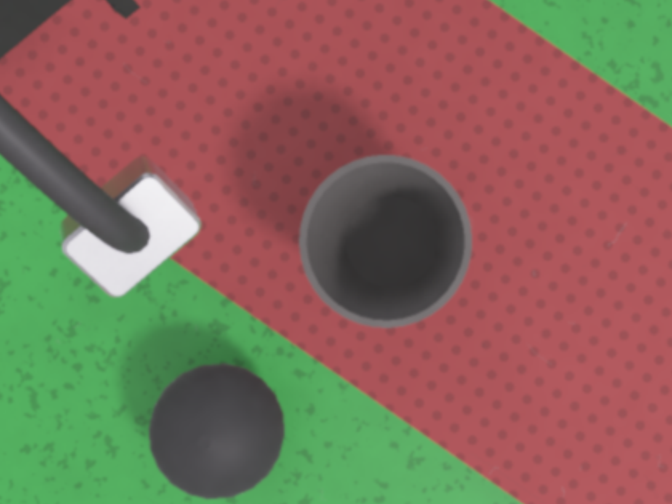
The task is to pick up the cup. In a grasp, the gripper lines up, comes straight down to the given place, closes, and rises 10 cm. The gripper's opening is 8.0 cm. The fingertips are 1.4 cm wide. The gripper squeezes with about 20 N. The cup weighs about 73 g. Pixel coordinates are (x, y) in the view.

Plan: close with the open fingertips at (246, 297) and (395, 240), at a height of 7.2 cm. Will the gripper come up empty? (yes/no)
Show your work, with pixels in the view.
Way in: clear.
The fingers overlap it by 2.1 cm from their tips.
Width at the pads: 0.6 cm
Once gripped, the pads press on it about 15° from head-on.
Weight: about 73 g
Center of mass: (389, 241), 3.9 cm horizontally from the middle of where it's gripped
The pads can hold that.
Answer: no
